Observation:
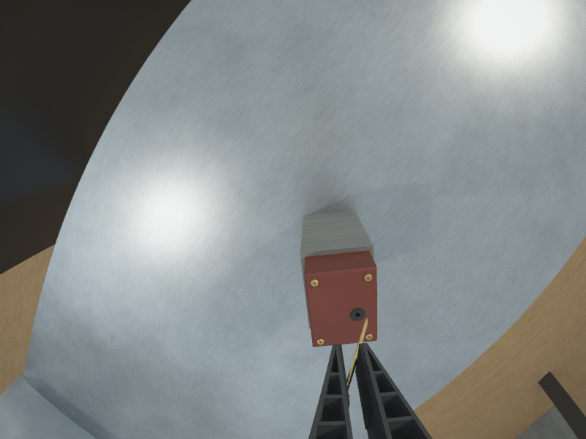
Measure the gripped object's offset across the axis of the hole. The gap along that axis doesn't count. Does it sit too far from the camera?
No.

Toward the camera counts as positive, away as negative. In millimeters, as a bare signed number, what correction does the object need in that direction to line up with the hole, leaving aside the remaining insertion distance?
-14.9

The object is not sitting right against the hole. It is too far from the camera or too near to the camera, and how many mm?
Too near to the camera, by 14.9 mm.

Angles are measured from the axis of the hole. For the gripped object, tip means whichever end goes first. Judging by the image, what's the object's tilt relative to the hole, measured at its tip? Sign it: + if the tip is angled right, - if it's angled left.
20°

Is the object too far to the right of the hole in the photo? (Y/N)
Y

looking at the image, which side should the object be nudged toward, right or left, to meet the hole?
left

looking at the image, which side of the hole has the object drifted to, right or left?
right

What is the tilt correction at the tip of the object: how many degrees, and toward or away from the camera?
6° away from the camera

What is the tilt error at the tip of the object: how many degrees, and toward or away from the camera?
6° toward the camera
